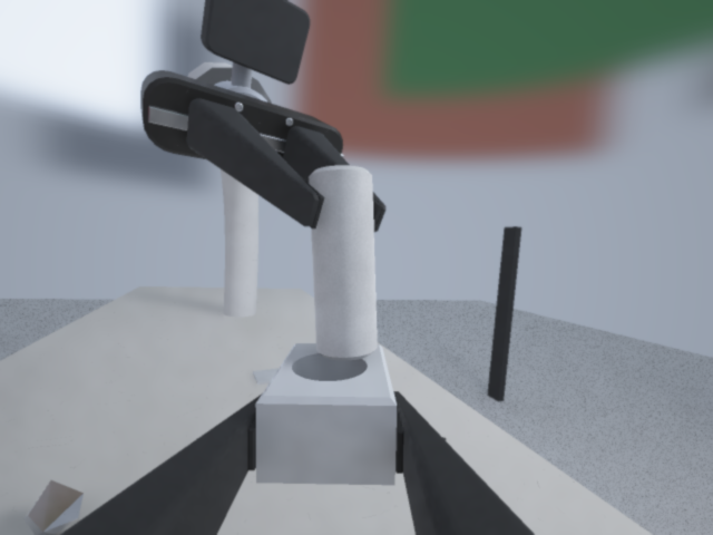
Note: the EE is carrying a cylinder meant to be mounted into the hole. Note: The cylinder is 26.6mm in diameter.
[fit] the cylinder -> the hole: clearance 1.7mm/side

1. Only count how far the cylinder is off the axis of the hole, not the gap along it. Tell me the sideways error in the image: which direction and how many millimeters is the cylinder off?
Right, 7.1 mm

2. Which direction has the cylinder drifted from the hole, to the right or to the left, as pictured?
It has drifted to the right.

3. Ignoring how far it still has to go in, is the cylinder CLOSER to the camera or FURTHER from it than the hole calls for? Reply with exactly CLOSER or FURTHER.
FURTHER

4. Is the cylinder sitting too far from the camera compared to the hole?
Yes

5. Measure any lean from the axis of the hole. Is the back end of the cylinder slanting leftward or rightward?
It slants leftward.

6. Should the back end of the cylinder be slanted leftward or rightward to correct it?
It should be slanted rightward.

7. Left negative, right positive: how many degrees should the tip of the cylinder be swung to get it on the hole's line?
-3°
